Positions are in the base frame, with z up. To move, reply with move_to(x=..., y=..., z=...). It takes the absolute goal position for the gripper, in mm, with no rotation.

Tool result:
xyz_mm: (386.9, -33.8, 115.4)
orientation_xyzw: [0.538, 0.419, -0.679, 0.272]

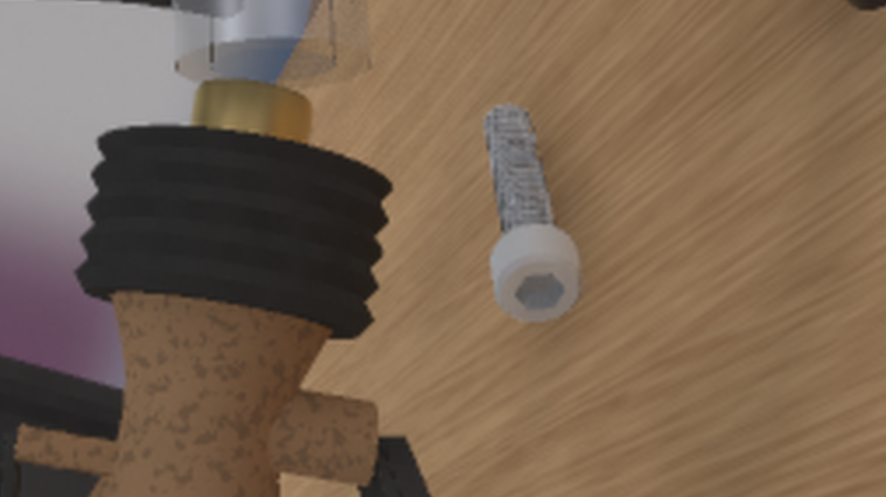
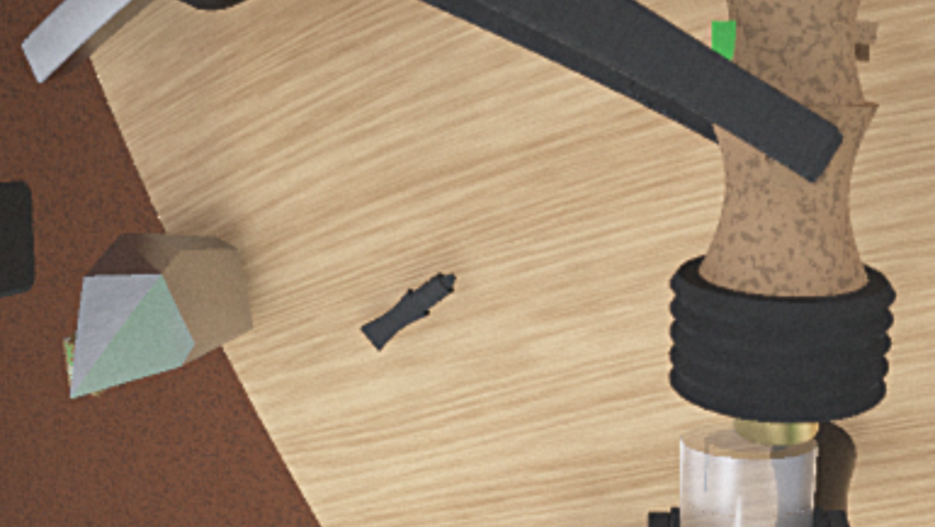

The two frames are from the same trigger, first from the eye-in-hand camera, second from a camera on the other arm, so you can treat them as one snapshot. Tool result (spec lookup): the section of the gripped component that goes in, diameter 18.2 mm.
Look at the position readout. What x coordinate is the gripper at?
386.9 mm
